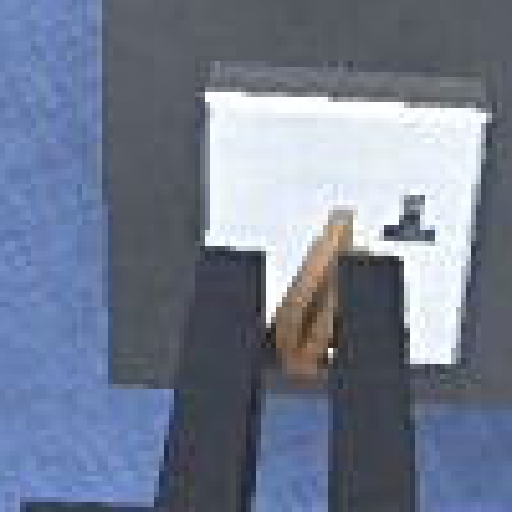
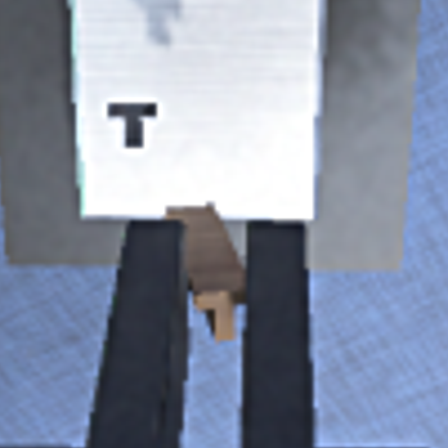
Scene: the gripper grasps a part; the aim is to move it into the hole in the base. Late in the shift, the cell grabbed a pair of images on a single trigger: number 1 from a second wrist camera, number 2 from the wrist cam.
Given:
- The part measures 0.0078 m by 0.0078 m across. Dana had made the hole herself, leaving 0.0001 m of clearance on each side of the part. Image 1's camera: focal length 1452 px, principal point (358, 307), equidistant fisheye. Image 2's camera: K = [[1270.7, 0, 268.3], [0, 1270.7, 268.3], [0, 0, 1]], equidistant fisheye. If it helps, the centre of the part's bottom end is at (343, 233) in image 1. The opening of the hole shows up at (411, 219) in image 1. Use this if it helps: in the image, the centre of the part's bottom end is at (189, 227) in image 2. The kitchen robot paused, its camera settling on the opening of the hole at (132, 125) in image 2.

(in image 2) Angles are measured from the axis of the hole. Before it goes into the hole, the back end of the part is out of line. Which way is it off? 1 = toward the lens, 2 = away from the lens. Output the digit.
1

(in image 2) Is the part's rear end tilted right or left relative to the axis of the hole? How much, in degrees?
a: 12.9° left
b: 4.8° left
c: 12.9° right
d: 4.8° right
c

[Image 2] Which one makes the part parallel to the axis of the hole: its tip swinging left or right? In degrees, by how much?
Right, 12.9°

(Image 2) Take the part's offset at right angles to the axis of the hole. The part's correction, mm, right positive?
-11.7 mm

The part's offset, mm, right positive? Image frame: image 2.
11.7 mm

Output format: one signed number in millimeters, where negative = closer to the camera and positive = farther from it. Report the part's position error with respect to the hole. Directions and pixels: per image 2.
6.3

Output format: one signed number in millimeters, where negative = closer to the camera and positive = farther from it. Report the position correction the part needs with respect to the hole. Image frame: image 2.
-6.3

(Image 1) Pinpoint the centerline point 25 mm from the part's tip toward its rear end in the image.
(292, 335)

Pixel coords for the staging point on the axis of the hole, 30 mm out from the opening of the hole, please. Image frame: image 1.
(417, 333)

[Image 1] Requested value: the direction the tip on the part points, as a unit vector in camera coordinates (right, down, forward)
[0.23, -0.53, 0.82]

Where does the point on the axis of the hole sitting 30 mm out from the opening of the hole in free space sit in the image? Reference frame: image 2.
(113, 209)

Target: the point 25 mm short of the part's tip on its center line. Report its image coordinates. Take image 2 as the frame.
(222, 310)

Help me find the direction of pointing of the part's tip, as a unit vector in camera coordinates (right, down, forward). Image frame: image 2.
[-0.23, -0.48, 0.85]

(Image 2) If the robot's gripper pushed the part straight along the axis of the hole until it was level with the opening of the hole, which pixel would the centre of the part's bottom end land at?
(196, 171)

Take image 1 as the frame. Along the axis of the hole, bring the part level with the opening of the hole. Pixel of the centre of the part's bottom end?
(344, 164)
